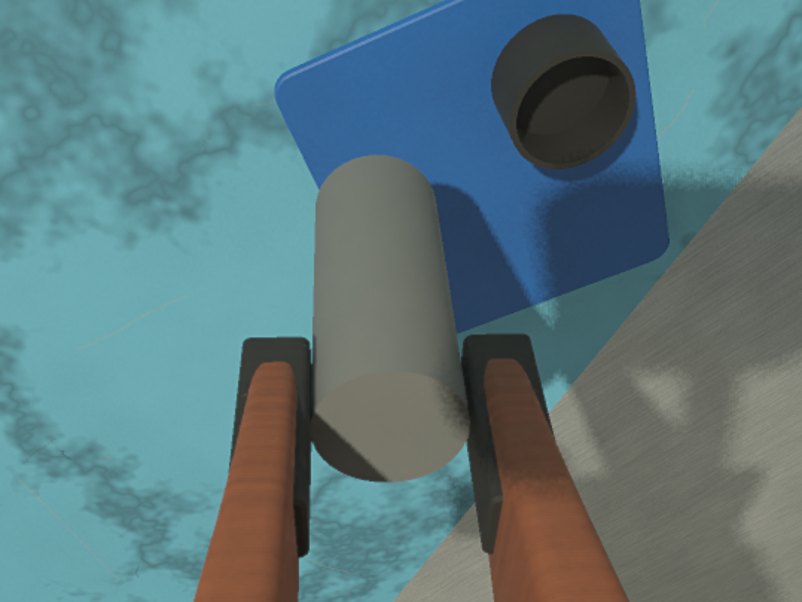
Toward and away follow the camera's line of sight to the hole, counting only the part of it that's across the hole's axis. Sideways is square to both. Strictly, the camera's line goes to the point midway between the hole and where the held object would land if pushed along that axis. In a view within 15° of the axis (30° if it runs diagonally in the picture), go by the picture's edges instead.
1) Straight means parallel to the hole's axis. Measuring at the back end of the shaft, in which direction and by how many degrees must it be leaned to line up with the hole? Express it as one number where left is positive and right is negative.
-5°

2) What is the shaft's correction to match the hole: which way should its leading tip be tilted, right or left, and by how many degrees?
Left, 5 degrees

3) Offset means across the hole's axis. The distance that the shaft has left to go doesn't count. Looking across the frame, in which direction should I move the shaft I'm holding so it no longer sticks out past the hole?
To the right.

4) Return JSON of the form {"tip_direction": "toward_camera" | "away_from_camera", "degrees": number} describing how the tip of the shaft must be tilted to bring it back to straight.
{"tip_direction": "toward_camera", "degrees": 5}

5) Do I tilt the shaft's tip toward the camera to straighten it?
Yes.
